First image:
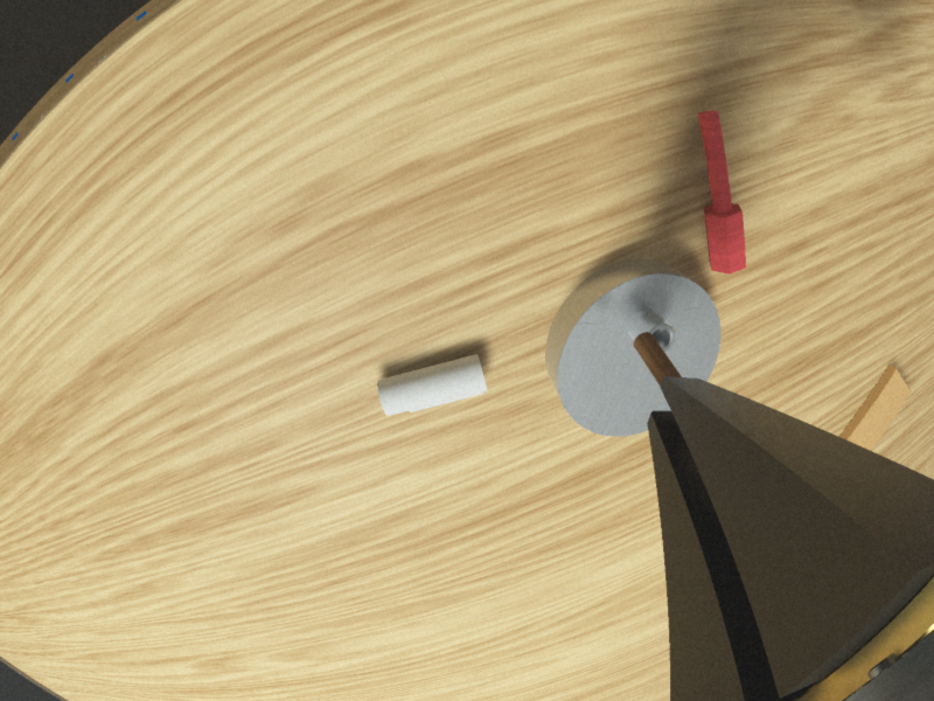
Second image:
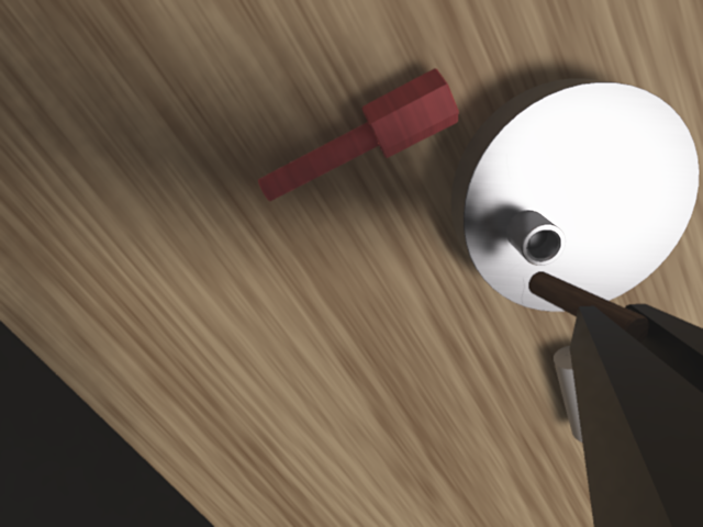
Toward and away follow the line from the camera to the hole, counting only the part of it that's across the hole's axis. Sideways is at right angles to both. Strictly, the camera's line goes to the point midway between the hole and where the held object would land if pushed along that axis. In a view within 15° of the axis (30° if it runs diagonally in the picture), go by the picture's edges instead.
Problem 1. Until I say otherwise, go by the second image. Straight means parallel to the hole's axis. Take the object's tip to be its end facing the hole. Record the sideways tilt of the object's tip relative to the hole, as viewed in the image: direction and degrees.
Left, 14°

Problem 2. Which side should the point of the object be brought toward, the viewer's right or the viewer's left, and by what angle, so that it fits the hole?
The viewer's right, 14°

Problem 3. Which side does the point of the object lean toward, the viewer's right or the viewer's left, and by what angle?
The viewer's left, 14°

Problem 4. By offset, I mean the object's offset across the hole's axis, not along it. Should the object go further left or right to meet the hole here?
right

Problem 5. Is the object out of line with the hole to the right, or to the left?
left

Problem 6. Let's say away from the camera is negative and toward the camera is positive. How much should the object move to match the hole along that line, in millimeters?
+6 mm
